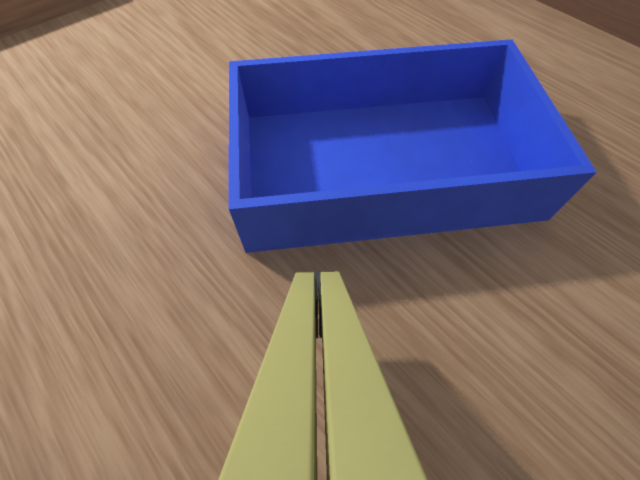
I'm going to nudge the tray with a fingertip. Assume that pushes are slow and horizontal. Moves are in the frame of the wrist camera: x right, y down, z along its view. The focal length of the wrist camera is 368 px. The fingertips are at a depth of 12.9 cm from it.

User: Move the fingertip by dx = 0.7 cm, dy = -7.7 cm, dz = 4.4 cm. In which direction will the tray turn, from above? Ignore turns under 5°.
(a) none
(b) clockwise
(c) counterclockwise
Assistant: b

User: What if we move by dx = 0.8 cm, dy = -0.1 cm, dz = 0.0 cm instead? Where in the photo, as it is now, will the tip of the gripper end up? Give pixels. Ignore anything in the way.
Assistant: (341, 284)

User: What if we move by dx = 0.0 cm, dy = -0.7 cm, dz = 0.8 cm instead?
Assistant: (317, 266)

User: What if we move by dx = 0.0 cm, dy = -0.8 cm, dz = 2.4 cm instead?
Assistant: (318, 261)
